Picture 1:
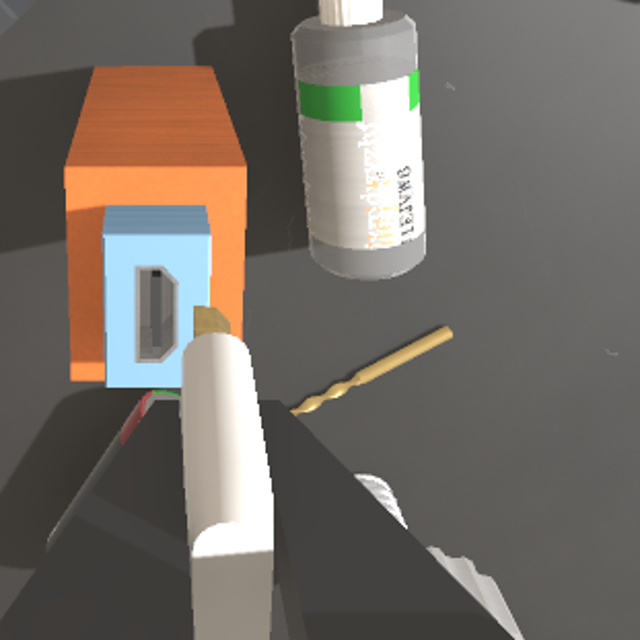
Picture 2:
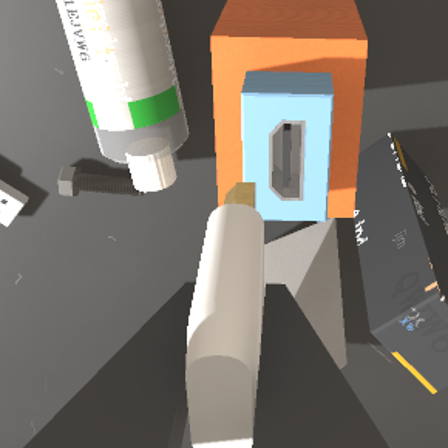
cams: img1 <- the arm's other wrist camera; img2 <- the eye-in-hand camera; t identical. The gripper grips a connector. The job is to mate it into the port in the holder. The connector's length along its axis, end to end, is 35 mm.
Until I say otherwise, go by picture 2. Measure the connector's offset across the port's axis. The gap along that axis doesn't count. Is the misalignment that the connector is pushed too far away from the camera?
Yes
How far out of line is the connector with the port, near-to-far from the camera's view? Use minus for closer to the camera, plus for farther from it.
+3.4 mm
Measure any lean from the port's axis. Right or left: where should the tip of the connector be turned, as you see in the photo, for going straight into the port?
right
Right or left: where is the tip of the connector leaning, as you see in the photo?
left
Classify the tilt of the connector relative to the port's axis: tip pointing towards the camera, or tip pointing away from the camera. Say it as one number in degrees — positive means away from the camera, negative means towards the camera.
0
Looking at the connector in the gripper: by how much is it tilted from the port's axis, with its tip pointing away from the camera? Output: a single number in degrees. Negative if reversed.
0
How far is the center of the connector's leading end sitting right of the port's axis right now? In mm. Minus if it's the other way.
-6.4
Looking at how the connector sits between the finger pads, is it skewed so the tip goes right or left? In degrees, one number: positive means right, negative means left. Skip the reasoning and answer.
-2
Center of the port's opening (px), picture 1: [156, 315]
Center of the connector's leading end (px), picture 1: [210, 355]
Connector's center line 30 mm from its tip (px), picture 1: [227, 546]
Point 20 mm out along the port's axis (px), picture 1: [158, 401]
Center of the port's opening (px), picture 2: [286, 161]
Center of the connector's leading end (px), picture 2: [241, 221]
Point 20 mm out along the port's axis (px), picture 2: [283, 225]
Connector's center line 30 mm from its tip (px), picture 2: [225, 370]
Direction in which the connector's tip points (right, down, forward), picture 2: [-0.02, -0.48, 0.88]
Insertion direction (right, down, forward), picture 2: [0.01, -0.48, 0.88]
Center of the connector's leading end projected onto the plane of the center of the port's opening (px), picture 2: [248, 175]
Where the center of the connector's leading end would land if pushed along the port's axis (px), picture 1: [203, 297]
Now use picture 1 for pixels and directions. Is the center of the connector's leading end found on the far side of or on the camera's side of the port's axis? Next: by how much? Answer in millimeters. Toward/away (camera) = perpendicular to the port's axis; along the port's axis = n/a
Camera's side, 2.3 mm
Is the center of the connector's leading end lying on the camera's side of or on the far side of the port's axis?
Camera's side
